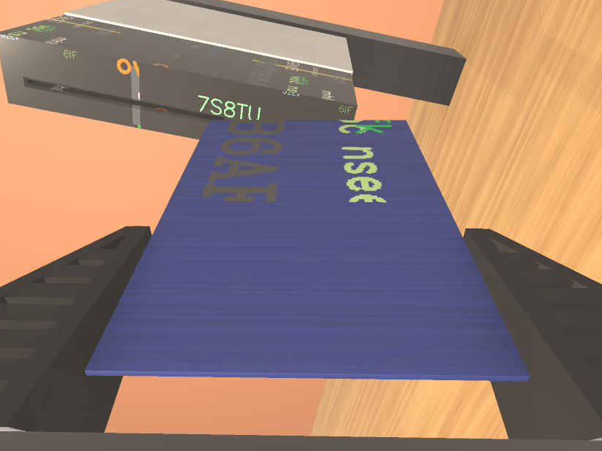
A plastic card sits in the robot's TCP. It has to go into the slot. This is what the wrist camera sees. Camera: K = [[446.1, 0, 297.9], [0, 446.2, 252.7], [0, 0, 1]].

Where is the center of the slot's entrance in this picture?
(126, 101)
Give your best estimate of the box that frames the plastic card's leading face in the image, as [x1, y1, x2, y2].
[214, 119, 400, 123]
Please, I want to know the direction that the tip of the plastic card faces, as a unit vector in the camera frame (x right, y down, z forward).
[0.02, -0.60, 0.80]
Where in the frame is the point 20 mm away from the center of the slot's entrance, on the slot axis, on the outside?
(95, 125)
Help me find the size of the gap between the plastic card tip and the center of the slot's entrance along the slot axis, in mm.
1 mm
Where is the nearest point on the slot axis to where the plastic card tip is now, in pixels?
(125, 102)
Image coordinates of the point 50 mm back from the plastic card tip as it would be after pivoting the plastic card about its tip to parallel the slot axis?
(297, 209)
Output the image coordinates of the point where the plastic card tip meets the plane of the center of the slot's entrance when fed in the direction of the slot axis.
(307, 119)
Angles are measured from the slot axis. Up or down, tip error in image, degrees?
Up 2°
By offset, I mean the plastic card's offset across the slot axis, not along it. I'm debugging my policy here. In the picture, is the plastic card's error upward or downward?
Downward
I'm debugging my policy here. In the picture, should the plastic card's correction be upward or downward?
Upward
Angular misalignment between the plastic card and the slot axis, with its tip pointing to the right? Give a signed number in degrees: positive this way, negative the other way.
-2
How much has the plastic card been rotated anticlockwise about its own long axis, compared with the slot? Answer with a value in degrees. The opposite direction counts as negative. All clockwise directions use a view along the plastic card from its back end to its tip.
10
